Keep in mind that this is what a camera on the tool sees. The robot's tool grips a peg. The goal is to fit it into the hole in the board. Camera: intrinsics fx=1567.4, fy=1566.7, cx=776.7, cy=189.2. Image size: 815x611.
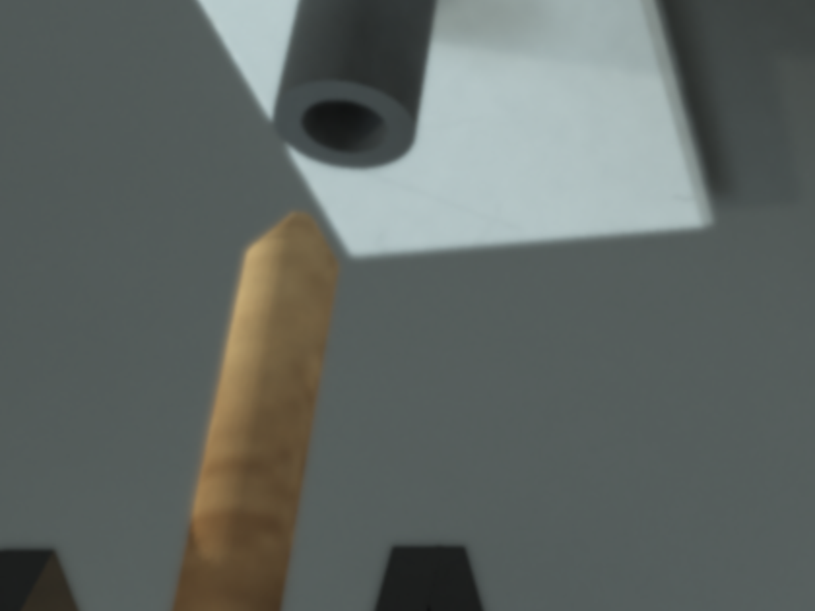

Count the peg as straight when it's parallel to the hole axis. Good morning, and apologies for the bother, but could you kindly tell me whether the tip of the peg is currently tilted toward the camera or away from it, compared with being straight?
Toward
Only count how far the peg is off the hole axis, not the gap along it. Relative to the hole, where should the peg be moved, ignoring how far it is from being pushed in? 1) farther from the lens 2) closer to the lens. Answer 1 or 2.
1
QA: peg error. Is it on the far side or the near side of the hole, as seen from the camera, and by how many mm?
Near side, 2.9 mm
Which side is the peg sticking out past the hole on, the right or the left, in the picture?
left
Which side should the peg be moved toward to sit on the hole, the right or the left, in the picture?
right
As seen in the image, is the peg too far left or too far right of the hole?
Too far left
